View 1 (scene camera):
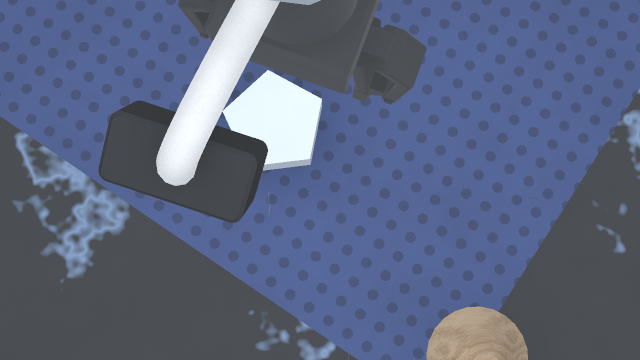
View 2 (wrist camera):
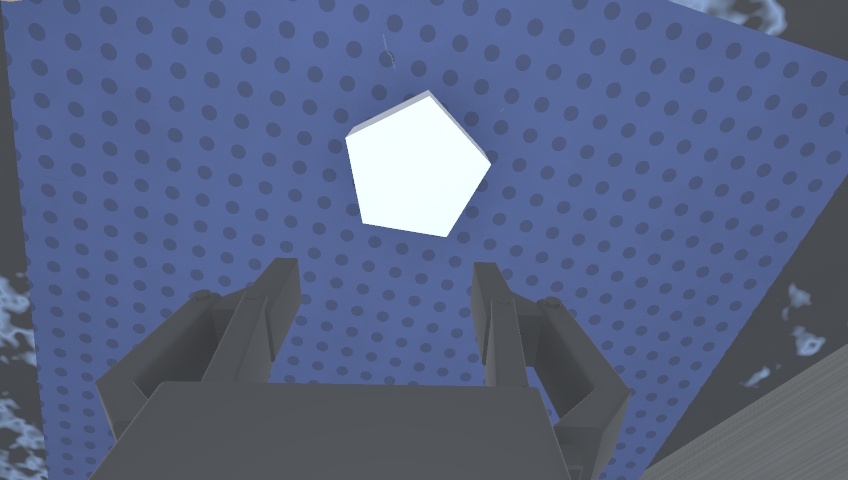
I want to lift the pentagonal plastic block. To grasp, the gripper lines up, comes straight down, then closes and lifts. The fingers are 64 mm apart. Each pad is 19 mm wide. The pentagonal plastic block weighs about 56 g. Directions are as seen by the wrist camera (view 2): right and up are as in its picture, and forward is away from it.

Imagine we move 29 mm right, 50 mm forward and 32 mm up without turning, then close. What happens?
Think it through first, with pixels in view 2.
Open fingertips: (389, 204) and (521, 207)
Their height above the table: 6 mm
Way in: a finger hits the pentagonal plastic block at (386, 227).
Answer: A finger hits the pentagonal plastic block on the way in.
